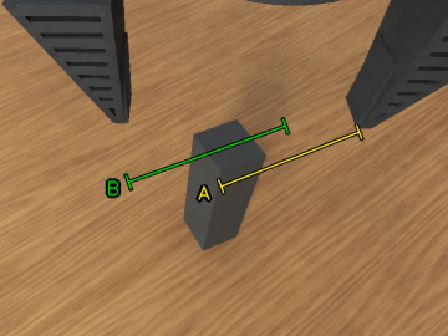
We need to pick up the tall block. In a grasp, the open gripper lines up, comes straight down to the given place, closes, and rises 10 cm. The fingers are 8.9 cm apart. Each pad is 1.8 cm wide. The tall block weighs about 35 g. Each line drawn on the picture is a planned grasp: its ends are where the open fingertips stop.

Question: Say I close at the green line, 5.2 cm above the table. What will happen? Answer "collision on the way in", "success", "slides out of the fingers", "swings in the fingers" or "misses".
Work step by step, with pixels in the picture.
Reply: Open fingertips: [128, 182] and [285, 126]
Way in: clear.
The fingers overlap it by 1.8 cm from their tips.
Width at the pads: 2.2 cm
Once gripped, the pads press on it head-on.
Weight: about 35 g
Center of mass: [217, 192], 1.0 cm horizontally from the middle of where it's gripped
The pads can hold that.
Answer: success
